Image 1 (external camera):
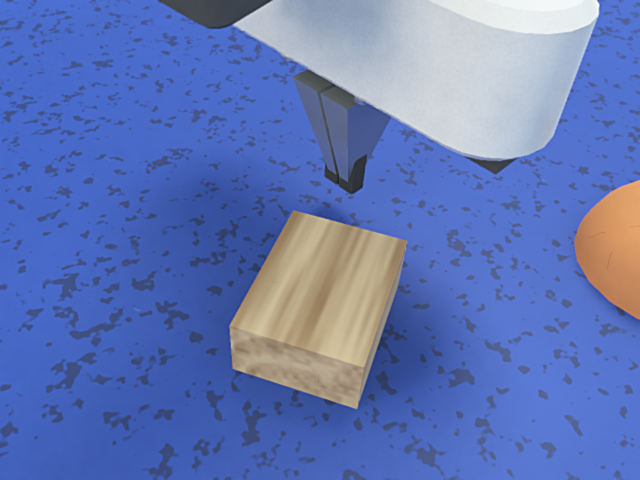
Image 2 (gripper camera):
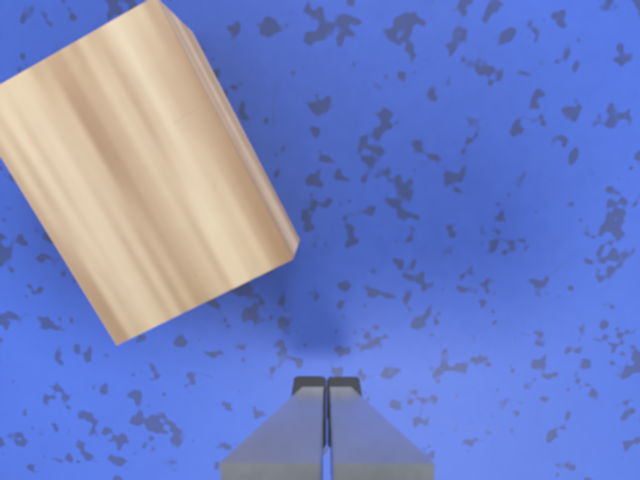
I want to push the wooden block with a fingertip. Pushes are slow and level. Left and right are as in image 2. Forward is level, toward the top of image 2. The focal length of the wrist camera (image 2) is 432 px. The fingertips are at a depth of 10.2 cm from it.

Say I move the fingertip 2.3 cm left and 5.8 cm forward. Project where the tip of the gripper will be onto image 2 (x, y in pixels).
[221, 140]

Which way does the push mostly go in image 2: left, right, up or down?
up

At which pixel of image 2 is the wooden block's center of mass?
[156, 180]

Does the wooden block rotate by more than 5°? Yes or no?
Yes

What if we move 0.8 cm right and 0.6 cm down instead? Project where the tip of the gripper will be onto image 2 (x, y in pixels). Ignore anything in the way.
[358, 377]

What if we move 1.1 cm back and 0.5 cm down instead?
[326, 420]
